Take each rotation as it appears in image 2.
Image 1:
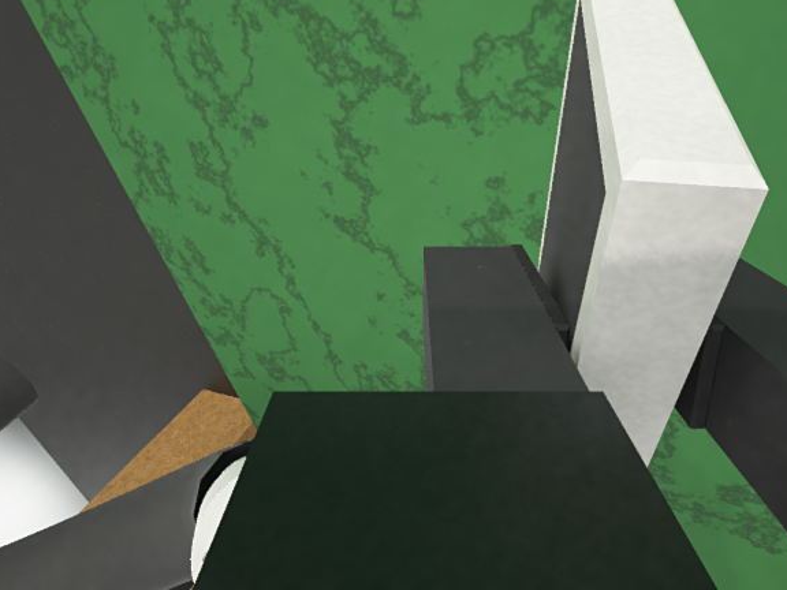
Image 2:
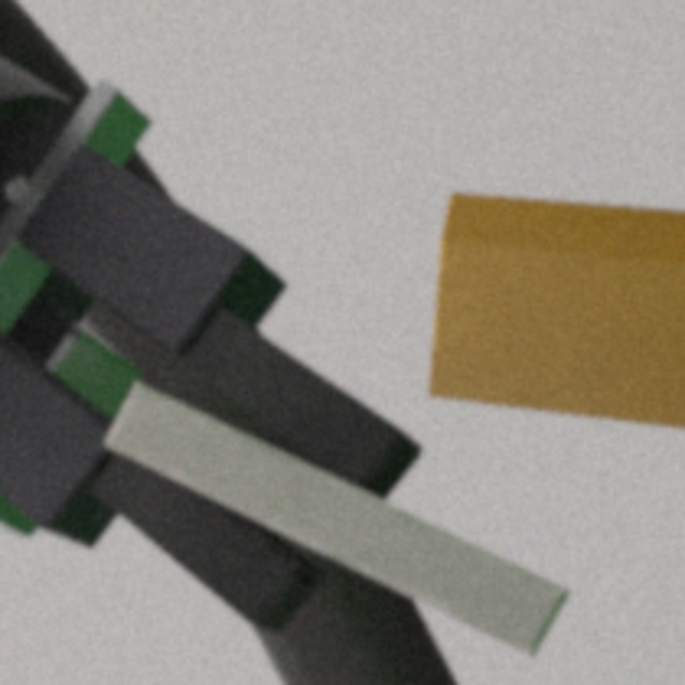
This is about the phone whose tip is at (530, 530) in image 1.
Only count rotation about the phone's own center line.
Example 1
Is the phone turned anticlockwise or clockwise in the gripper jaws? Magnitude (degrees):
Anticlockwise, 10 degrees
